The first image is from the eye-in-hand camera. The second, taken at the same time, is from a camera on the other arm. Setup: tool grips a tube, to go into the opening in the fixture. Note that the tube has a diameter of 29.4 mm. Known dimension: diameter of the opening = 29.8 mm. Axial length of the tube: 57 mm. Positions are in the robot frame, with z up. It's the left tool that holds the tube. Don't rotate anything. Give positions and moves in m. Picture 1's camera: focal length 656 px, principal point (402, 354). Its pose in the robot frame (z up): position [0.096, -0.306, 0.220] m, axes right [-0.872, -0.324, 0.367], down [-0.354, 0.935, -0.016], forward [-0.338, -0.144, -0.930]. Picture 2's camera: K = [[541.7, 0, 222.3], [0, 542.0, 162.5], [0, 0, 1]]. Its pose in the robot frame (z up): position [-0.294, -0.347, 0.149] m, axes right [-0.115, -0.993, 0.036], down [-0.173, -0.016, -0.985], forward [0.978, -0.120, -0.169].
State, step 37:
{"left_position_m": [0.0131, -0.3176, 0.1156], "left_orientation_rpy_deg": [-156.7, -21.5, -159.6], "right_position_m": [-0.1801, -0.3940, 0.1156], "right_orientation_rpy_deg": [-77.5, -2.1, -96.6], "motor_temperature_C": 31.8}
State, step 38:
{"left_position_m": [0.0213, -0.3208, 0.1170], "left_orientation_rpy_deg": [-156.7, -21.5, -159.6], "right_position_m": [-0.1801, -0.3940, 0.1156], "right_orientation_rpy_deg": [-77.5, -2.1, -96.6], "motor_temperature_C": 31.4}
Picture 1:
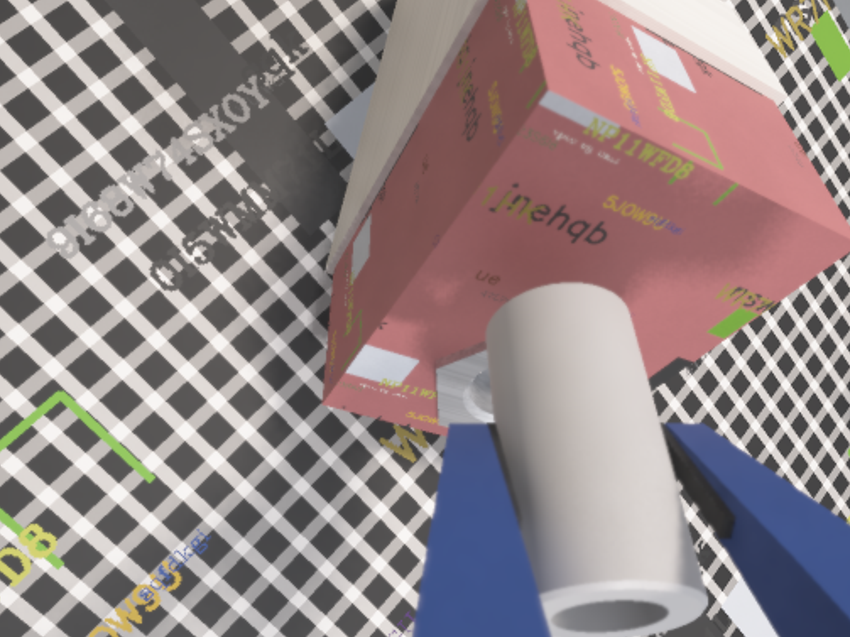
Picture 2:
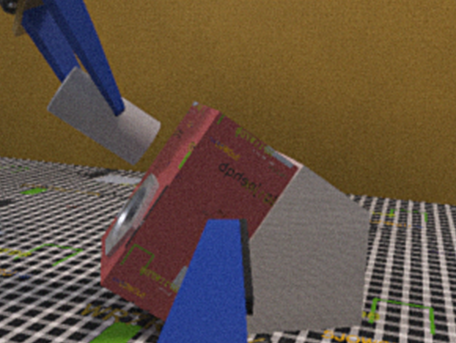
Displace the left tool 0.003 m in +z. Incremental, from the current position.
[0.0000, 0.0000, 0.0030]
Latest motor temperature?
31.4 C
